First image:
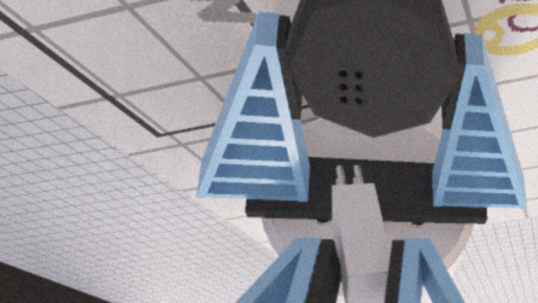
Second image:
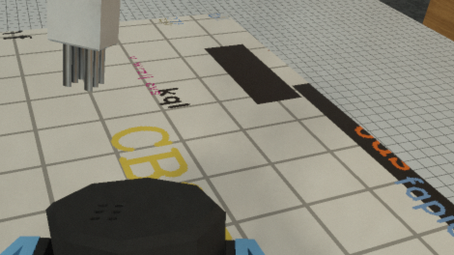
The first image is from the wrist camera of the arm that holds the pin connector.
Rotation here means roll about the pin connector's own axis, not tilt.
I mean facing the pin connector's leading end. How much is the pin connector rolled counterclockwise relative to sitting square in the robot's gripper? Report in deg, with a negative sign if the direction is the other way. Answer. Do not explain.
11
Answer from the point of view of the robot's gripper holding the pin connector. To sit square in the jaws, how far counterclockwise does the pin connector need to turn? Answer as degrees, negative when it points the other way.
11
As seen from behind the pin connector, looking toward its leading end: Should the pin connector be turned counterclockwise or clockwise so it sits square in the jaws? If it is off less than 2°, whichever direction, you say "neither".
counterclockwise
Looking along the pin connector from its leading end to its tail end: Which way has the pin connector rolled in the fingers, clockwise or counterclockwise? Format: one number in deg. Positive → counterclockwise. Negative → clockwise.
11
